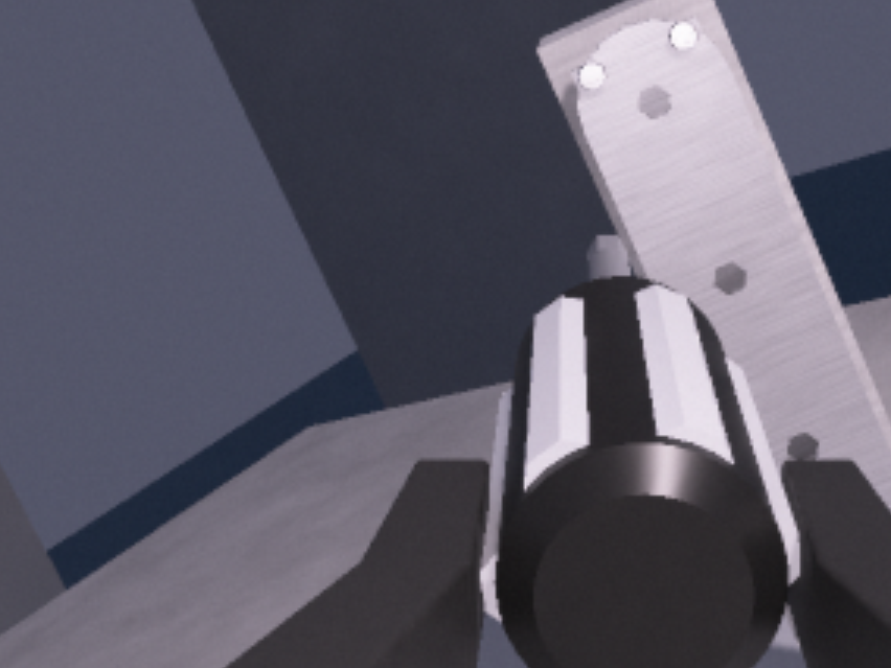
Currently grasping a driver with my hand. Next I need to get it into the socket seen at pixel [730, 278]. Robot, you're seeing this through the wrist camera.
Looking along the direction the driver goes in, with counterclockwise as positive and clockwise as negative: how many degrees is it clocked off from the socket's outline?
-24°
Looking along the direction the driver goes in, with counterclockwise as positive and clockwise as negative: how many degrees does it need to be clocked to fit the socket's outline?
24°
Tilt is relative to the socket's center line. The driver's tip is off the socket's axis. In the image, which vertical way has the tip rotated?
Up
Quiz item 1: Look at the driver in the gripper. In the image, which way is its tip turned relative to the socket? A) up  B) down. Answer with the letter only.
A
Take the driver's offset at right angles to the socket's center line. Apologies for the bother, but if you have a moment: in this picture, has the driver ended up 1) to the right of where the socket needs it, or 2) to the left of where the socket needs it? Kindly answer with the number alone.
2
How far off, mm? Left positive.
23 mm
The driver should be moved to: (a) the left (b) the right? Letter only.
b
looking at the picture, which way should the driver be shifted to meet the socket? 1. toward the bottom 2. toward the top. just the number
1
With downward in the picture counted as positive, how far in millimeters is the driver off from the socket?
-20 mm
